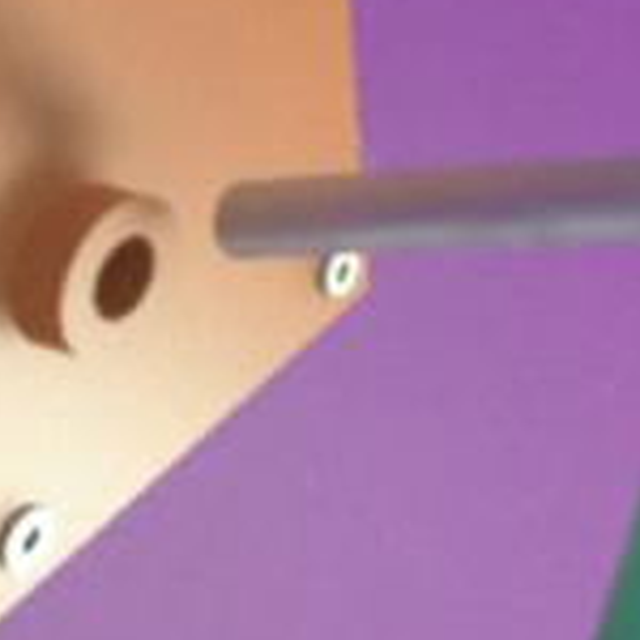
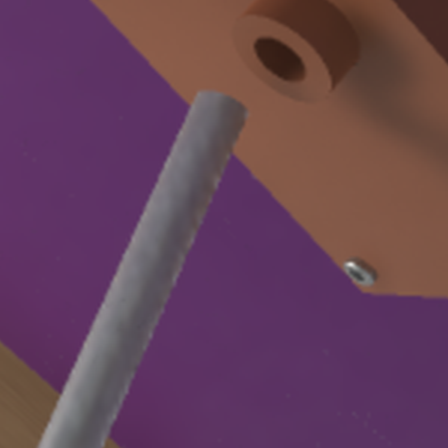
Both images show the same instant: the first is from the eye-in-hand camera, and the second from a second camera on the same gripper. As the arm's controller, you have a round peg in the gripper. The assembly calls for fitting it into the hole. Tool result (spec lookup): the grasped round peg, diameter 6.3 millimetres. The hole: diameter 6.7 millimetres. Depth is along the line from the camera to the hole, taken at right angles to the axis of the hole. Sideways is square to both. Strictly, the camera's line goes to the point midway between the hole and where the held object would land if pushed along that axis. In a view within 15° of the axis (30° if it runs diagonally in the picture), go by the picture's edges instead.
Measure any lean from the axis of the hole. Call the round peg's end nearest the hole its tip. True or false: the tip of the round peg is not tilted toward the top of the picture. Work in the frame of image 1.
True

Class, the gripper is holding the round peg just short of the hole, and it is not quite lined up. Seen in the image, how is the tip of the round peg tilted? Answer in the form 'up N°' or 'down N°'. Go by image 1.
down 12°

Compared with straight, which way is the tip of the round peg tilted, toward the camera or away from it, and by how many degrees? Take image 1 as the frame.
Away from the camera, 12°

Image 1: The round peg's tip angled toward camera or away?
away

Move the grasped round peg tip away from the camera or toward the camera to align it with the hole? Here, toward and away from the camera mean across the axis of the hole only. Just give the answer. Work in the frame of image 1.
toward

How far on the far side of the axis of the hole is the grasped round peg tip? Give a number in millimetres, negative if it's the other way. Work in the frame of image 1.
6.2
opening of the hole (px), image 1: [125, 278]
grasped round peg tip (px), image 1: [242, 220]
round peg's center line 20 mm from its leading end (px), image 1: [432, 208]
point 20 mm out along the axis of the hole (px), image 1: [335, 336]
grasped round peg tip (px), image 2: [222, 104]
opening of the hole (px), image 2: [280, 59]
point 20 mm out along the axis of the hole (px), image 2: [163, 192]
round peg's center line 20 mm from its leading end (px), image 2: [153, 259]
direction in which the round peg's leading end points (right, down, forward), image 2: [0.43, -0.89, 0.17]
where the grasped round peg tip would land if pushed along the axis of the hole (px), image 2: [244, 79]
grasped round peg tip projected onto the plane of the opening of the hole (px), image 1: [202, 209]

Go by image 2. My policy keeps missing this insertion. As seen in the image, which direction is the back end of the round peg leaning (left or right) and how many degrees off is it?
Right, 17 degrees

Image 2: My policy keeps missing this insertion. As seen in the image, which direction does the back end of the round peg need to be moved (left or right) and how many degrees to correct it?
Left, 17 degrees
